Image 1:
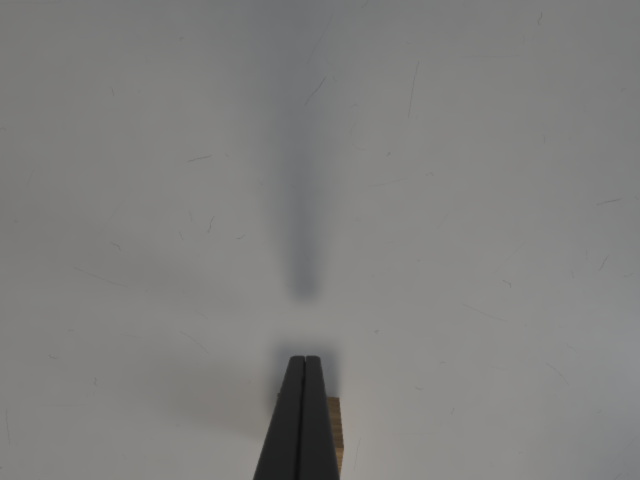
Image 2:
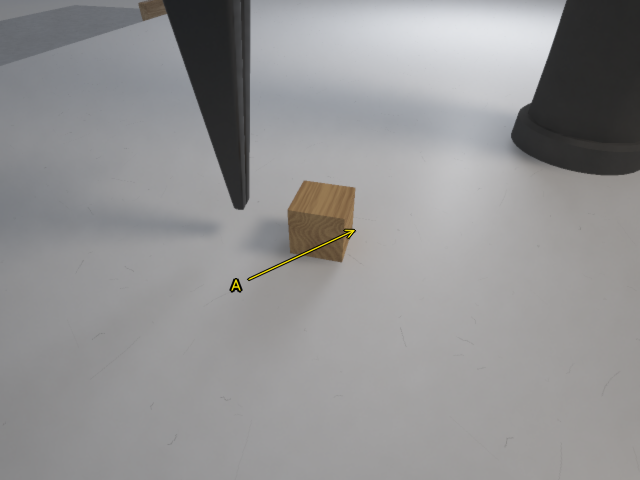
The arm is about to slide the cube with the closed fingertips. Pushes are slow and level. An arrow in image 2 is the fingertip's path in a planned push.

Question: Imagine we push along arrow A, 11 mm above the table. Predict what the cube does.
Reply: It slides, and turns counterclockwise by about 40° (seen from above).
